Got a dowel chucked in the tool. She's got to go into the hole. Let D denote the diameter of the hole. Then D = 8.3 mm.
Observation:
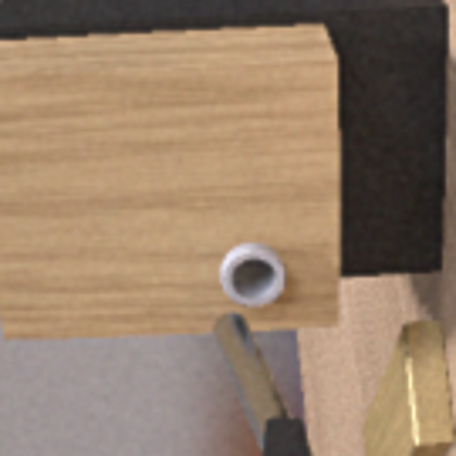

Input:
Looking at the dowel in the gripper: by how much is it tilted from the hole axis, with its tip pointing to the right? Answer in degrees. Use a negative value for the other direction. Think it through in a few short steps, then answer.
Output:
Tip at [229, 327]
20 mm back along its center line: [255, 385]
If it were straight, that would be at [232, 387]
The difference has a component of 23.6 px to the right
At about 6.05 px/mm, that's 23.6 / 6.05 = 3.9 mm
Its back end leans asin(3.9 / 20) = 11° that way, so its tip points to the left
=> -11

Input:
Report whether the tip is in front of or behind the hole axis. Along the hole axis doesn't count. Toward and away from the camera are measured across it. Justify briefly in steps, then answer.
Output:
Tip at [229, 327], hole at [253, 279]
Gap along the axis ≈ 3.0 mm
Pushed straight in, it lands at [229, 318]
Its miss has a component of 38.3 px away from the viewer
Scale that way ≈ 4.78 px/mm
Offset = 38.3 / 4.78 = 8.0 mm
=> Behind

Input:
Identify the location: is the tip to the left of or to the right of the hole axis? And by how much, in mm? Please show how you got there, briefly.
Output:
Tip at [229, 327], hole at [253, 279]
Gap along the axis ≈ 3.0 mm
Pushed straight in, it lands at [229, 318]
Its miss has a component of 26.7 px to the left
Scale that way ≈ 5.49 px/mm
Offset = 26.7 / 5.49 = 4.9 mm
=> Left, 4.9 mm

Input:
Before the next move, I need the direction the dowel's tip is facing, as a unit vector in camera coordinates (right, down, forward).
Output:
[-0.24, -0.32, 0.92]
